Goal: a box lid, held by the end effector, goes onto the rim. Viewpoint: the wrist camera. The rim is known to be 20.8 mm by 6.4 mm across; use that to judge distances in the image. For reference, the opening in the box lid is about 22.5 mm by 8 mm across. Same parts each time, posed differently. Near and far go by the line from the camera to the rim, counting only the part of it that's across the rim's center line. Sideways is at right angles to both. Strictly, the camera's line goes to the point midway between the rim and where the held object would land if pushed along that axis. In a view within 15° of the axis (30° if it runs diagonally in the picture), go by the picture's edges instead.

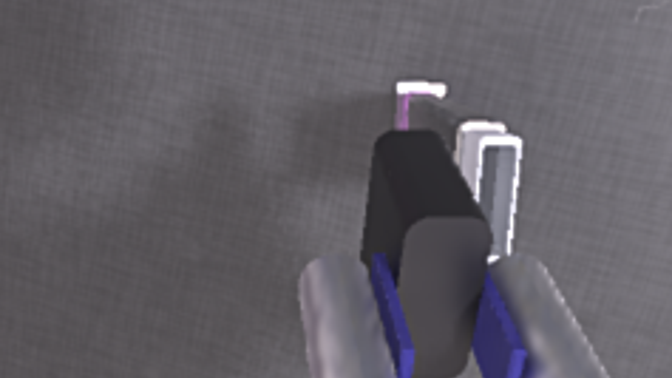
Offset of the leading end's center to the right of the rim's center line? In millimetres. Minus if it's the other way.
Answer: -15
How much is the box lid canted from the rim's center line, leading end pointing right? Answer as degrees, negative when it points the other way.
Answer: -5
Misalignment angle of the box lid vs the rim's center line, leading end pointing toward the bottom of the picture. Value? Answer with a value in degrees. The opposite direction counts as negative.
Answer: -17

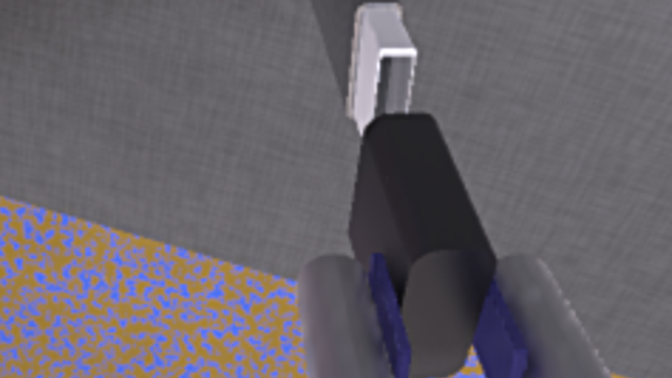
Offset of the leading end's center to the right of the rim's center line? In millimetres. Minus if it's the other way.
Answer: -4
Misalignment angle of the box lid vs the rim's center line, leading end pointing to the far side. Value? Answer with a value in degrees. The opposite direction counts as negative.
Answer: -8

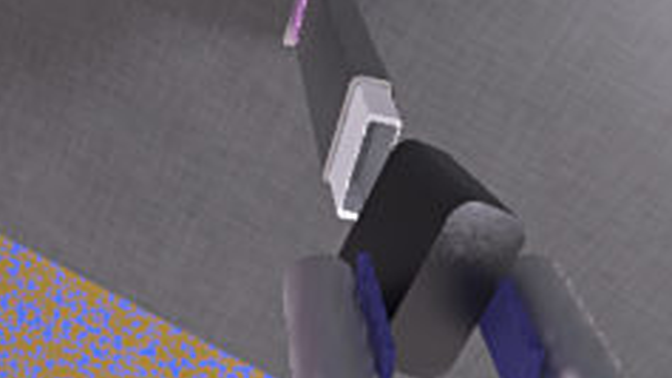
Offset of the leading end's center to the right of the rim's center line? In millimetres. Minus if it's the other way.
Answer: 1
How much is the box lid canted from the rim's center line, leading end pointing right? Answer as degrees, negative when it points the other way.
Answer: -8
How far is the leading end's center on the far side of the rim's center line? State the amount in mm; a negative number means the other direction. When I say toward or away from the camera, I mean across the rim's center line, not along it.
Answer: -1
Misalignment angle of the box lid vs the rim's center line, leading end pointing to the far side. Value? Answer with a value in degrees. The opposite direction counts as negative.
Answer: 4

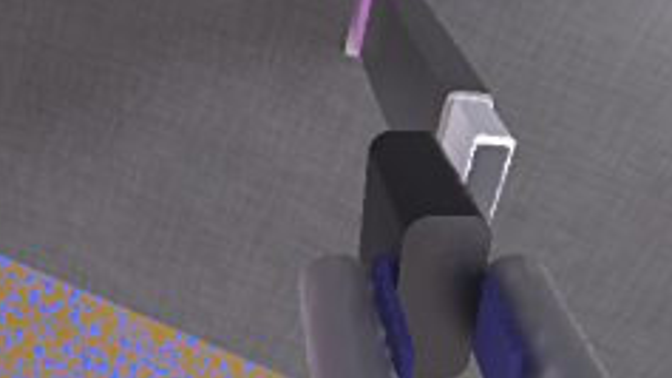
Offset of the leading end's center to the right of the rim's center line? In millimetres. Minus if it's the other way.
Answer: -12
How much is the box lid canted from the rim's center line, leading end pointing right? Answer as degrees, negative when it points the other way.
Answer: -1
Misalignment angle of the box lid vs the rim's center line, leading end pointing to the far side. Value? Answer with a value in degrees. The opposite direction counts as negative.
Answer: 0
